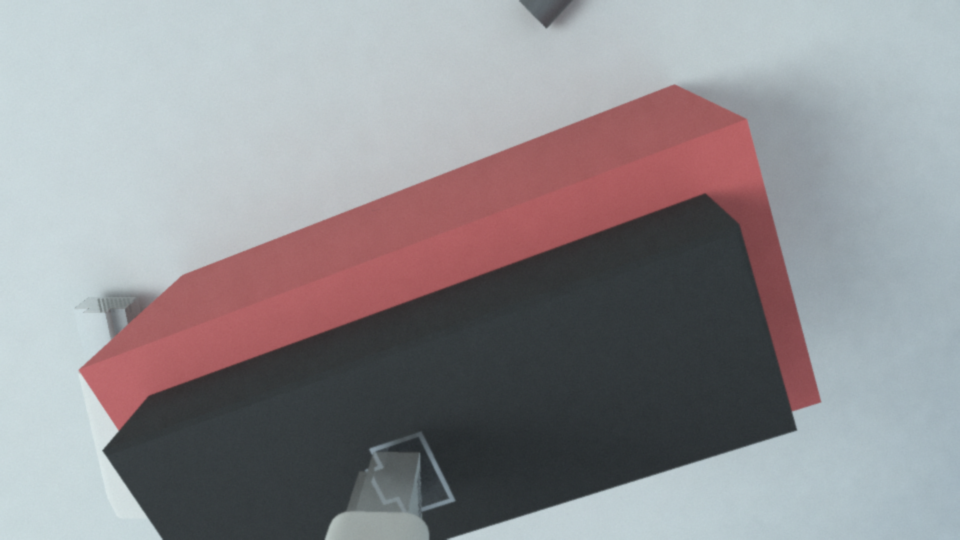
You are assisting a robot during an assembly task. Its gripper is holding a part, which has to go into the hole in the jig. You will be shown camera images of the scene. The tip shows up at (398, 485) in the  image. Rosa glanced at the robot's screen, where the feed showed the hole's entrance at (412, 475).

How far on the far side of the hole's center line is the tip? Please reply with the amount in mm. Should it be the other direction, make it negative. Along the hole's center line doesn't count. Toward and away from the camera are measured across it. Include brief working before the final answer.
Tip at (398, 485), hole at (412, 475)
Gap along the axis ≈ 7.2 mm
Pushed straight in, it lands at (403, 456)
Its miss has a component of 17.3 px toward the camera
Scale that way ≈ 5.42 px/mm
Offset = 17.3 / 5.42 = 3.2 mm
=> -3.2
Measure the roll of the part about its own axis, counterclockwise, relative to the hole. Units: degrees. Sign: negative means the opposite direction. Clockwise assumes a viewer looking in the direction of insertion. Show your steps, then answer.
Across its tip, its midline runs from (368, 485) to (428, 486)
Matched to the hole, that would run from (370, 494) to (426, 476)
So it's rolled about 22° clockwise
=> -22
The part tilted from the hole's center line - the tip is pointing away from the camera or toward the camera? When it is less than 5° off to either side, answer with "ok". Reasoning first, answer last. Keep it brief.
Tip at (398, 485)
10 mm back along its center line: (387, 532)
If it were straight, that would be at (389, 533)
The difference has a component of 1.1 px toward the camera
At about 6.11 px/mm, that's 1.1 / 6.11 = 0.2 mm
Its back end leans asin(0.2 / 10) = 1° that way, so its tip points away from the camera
=> ok
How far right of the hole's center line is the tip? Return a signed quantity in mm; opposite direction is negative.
-1.9
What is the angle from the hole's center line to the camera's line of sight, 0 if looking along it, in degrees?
37°
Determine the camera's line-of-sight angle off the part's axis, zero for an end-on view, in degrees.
37°
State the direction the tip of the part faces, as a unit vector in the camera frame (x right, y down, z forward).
[0.03, -0.33, 0.94]
